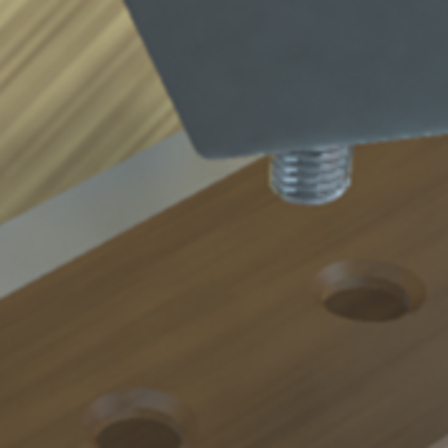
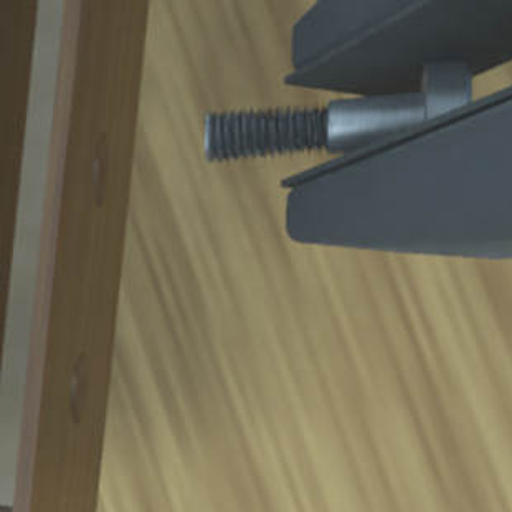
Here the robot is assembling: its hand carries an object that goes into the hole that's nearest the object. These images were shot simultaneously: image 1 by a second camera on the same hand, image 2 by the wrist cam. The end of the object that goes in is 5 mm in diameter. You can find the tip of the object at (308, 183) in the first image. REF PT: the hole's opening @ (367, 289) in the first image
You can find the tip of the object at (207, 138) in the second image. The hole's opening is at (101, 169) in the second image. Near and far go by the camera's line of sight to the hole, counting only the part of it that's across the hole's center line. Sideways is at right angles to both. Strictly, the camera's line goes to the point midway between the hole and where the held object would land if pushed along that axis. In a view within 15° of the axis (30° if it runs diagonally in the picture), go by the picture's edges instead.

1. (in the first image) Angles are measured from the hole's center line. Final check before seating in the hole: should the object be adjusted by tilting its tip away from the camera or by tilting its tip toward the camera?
It should be adjusted by tilting its tip 5° toward the camera.
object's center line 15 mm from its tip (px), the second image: (378, 123)
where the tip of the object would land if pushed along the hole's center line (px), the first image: (293, 295)
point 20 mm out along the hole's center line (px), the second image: (323, 171)
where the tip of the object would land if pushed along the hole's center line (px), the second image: (110, 138)
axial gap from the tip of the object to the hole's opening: 9.3 mm
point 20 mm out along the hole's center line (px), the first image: (412, 25)
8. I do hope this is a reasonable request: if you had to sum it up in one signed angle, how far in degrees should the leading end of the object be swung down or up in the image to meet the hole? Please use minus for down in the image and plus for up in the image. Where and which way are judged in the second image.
+5°
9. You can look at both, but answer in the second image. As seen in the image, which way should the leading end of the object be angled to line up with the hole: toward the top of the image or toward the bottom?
top
